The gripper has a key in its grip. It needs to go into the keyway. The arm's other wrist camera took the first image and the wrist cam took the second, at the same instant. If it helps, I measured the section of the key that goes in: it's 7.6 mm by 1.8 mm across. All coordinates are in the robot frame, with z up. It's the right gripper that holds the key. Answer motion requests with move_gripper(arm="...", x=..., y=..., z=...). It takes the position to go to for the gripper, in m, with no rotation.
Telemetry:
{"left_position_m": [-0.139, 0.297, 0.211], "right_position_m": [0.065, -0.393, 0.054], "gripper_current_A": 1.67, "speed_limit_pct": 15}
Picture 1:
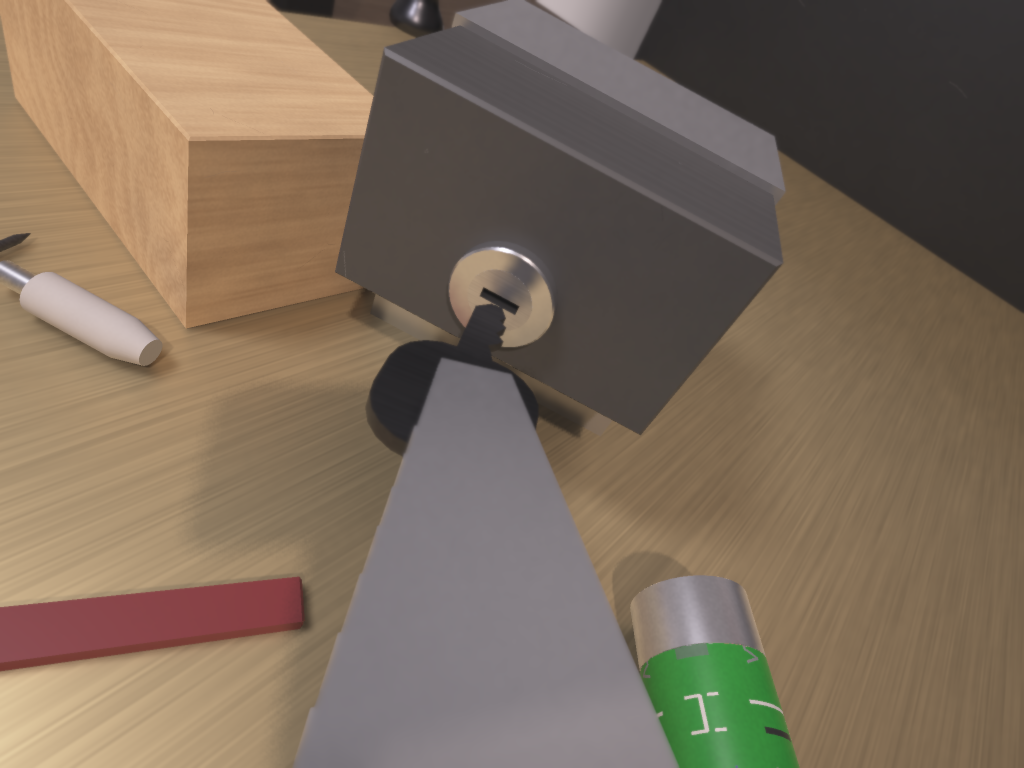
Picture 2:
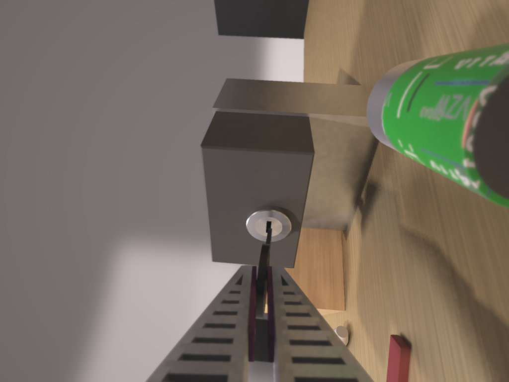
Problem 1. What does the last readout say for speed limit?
15%
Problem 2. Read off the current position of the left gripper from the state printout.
[-0.139, 0.297, 0.211]
